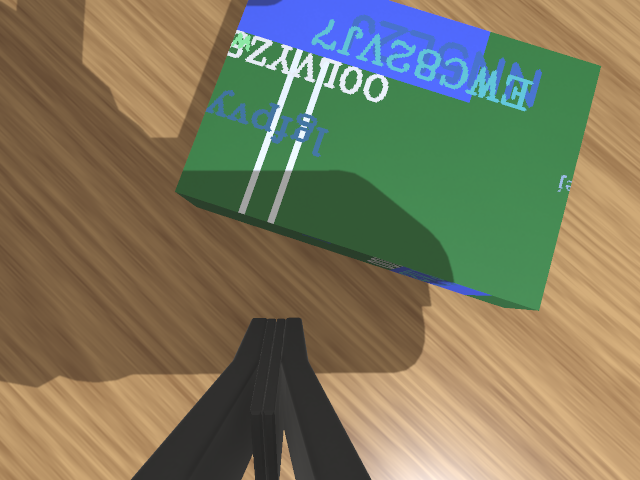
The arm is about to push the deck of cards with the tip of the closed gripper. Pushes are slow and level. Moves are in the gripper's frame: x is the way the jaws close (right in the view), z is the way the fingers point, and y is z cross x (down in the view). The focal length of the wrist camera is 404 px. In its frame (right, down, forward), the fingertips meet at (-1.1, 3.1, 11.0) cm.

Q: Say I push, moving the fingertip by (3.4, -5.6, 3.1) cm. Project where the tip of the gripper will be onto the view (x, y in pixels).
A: (395, 126)

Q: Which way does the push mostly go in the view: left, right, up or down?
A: up

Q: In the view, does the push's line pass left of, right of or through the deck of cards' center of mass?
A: Through it

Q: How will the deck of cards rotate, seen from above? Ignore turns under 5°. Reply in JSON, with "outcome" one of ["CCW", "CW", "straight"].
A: {"outcome": "straight"}
